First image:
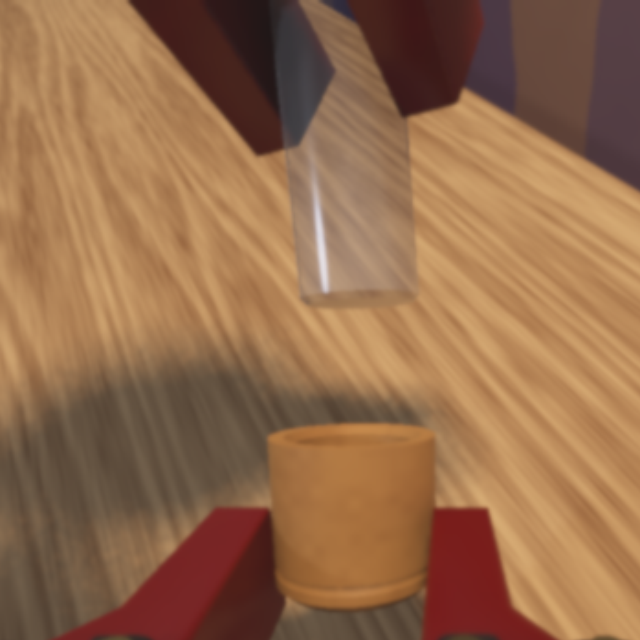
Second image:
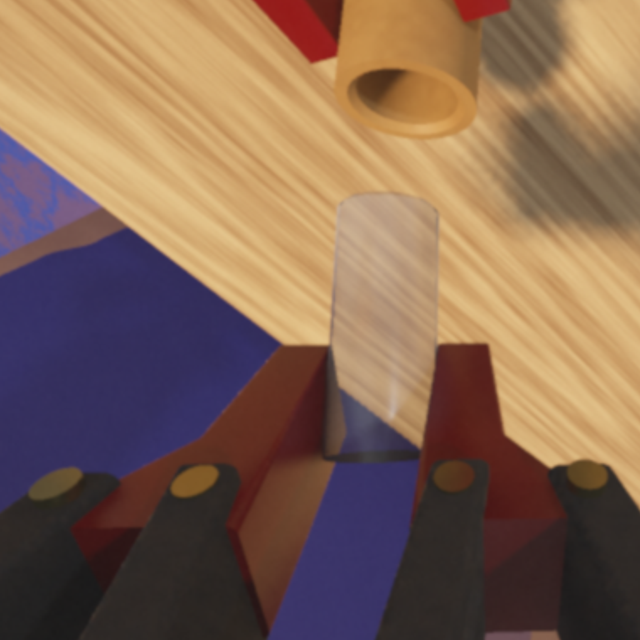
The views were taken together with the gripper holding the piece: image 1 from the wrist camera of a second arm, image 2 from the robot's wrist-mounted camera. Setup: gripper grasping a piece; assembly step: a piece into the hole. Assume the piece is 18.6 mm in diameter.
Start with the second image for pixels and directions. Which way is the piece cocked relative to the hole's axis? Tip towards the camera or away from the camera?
Away
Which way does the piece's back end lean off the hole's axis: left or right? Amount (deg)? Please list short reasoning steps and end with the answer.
Tip at [389, 208]
30 mm back along its center line: [383, 370]
If it were straight, that would be at [374, 370]
The difference has a component of 9.4 px right
At about 5.86 px/mm, that's 9.4 / 5.86 = 1.6 mm
Its back end leans asin(1.6 / 30) = 3° that way, so its tip points left
Final answer: Right, 3°
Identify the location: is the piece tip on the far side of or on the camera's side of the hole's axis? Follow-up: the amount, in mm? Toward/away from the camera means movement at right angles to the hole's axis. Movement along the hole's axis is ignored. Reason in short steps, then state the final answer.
The second image: tip at [389, 208], hole at [407, 104]
The first image: tip at [361, 303], hole at [354, 434]
Let g be the gap along the axis, d the offset away from the second image's camera, and s the offset to the right in the second image
s ≈ -1.5 mm
In the second image it looks 18.7 mm out along the axis: 0.86 g + 0.51 d = 18.7
In the first image it looks 1.8 mm across the axis (right is positive): 0.74 d - 0.67 s = 1.8
Solving: g = 21.1 mm, d = 1.1 mm
Final answer: Far side, 1.1 mm
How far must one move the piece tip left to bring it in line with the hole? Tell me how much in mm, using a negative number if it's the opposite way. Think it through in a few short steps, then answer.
Tip at [389, 208], hole at [407, 104]
Gap along the axis ≈ 21.1 mm
Pushed straight in, it lands at [399, 106]
Its miss has a component of 8.0 px left
Scale that way ≈ 5.28 px/mm
Offset = 8.0 / 5.28 = 1.5 mm
Final answer: -1.5
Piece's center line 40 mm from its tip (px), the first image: [337, 25]
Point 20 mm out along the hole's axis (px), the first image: [350, 311]
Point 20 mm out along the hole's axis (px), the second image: [398, 202]
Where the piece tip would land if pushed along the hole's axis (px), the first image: [365, 434]
